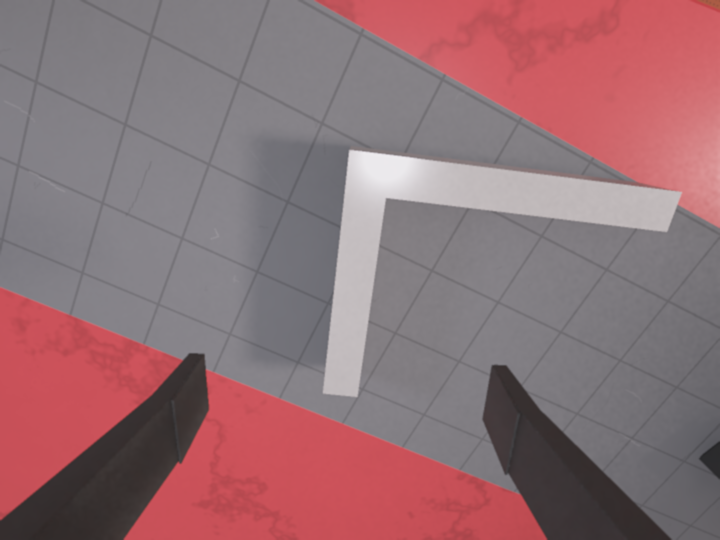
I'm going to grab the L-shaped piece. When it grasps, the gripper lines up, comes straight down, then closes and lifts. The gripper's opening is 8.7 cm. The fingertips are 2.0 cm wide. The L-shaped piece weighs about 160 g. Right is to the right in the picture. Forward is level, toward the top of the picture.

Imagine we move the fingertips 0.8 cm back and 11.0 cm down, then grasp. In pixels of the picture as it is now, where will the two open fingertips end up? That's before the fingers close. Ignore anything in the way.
(275, 278) and (429, 285)

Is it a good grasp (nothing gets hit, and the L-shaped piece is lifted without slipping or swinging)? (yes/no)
yes
